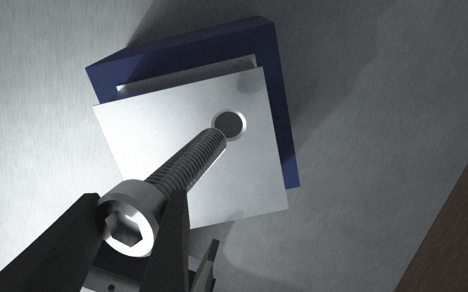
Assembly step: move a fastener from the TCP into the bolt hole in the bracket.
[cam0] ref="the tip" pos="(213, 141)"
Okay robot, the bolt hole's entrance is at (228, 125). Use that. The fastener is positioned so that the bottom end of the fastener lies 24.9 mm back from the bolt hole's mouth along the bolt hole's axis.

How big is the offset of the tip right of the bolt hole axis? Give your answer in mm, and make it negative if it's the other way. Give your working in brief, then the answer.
Tip at (213, 141), bolt hole at (228, 125)
Gap along the axis ≈ 24.9 mm
Pushed straight in, it lands at (214, 124)
Its miss has a component of 14.4 px left
Scale that way ≈ 1.66 px/mm
Offset = 14.4 / 1.66 = 8.7 mm
So: -8.7
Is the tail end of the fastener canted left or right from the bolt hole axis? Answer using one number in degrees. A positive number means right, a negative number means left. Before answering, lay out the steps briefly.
Tip at (213, 141)
50 mm back along its center line: (165, 187)
If it were straight, that would be at (210, 193)
The difference has a component of 45.3 px left
At about 2.59 px/mm, that's 45.3 / 2.59 = 17.5 mm
Its tail end leans asin(17.5 / 50) = 20° that way, so its tip points right
So: -20
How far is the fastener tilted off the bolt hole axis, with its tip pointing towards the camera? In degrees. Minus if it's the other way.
-1
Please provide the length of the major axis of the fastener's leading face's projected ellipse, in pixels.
27 px
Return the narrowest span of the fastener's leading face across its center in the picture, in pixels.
23 px
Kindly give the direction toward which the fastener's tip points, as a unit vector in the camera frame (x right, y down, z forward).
[0.32, -0.38, 0.87]
